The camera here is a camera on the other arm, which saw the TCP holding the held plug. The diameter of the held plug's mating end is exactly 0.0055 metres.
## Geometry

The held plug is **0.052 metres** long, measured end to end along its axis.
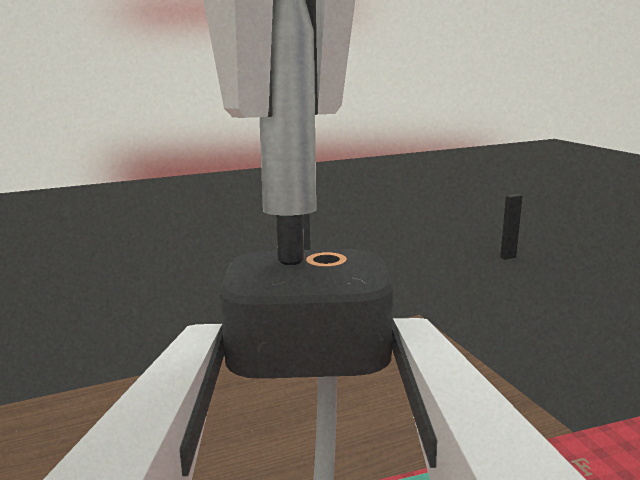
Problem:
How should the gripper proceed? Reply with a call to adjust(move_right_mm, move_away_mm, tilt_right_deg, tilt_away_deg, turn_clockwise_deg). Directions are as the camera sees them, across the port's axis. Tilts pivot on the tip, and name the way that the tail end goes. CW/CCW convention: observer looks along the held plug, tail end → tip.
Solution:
adjust(7.4, 2.0, -1, -4, 0)
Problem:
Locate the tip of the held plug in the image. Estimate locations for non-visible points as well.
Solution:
(291, 262)
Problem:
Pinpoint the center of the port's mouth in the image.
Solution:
(326, 259)
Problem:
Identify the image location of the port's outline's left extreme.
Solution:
(312, 259)
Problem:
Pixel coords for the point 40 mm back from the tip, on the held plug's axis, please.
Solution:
(285, 59)
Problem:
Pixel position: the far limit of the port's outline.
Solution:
(325, 254)
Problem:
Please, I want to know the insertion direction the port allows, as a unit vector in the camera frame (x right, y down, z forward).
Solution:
[0.02, 0.95, 0.31]
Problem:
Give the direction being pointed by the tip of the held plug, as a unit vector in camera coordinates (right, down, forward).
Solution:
[0.01, 0.97, 0.24]
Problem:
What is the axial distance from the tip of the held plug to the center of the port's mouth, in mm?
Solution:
0.2 mm
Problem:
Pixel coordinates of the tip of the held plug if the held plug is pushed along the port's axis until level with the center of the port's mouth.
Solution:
(291, 263)
